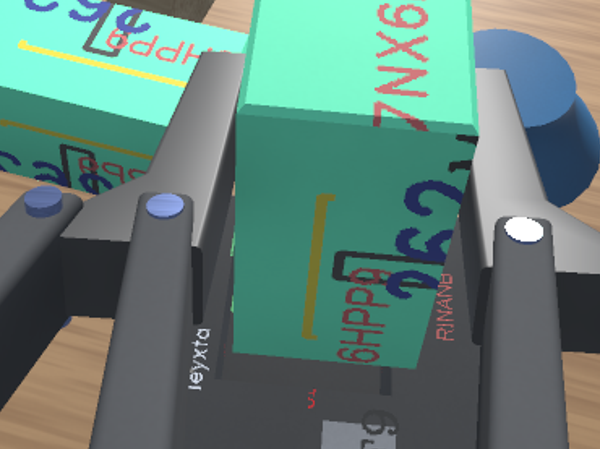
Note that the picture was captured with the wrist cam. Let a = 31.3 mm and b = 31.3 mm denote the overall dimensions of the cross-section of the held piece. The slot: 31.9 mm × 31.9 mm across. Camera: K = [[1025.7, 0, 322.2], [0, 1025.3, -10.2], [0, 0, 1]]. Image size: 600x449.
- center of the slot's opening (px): x=309, y=307
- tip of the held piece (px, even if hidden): x=329, y=282
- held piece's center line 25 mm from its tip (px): x=339, y=202
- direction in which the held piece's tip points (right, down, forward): [-0.07, 0.72, 0.69]
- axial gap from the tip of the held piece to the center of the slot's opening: 1.1 cm
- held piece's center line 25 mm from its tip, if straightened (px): x=341, y=200
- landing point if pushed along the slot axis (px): x=324, y=314
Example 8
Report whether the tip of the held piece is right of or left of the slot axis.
right
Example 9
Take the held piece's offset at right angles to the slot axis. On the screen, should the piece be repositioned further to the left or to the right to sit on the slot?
It should be repositioned further to the left.
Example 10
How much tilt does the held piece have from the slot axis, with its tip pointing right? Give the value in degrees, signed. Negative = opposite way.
0
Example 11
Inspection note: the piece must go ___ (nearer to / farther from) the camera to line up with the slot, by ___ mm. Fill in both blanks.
Farther from, 1 mm
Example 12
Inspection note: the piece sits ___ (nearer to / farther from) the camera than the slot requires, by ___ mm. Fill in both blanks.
Nearer to, 1 mm
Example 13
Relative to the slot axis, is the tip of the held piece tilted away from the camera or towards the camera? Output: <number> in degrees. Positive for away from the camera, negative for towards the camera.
1
